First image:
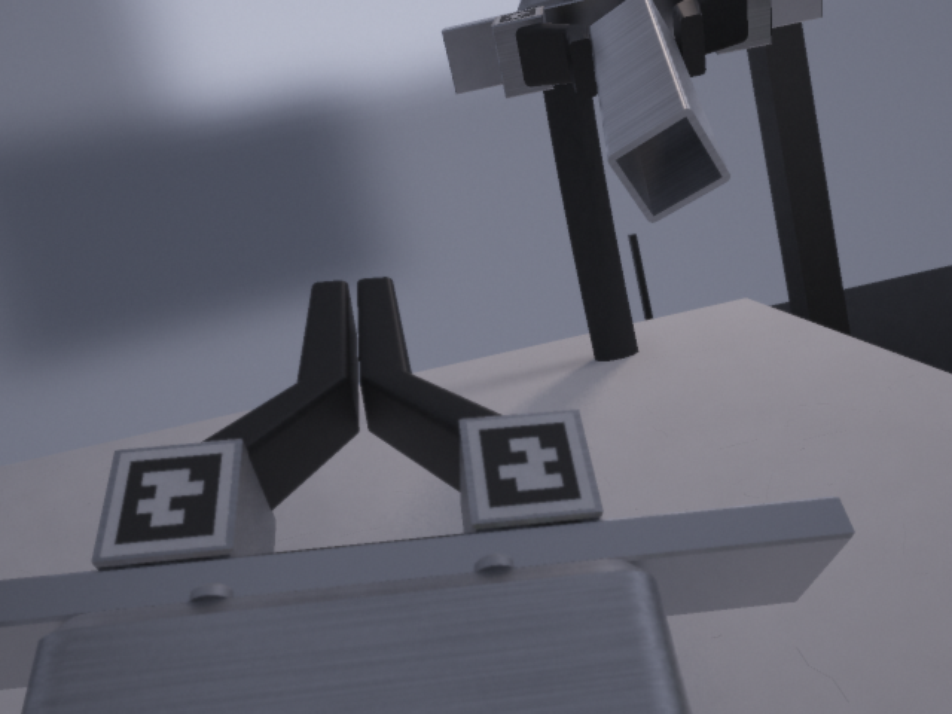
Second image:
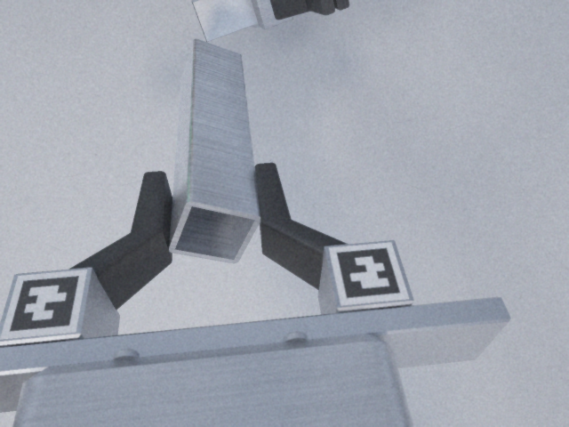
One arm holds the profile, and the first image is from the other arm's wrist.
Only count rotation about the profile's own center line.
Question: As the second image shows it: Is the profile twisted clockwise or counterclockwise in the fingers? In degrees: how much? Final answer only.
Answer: Clockwise, 24°
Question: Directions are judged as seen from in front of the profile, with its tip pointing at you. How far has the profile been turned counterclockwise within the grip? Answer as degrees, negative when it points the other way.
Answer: 24
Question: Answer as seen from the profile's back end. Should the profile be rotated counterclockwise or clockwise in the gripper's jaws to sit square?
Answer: Counterclockwise
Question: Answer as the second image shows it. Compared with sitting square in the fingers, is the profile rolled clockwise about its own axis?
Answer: Yes
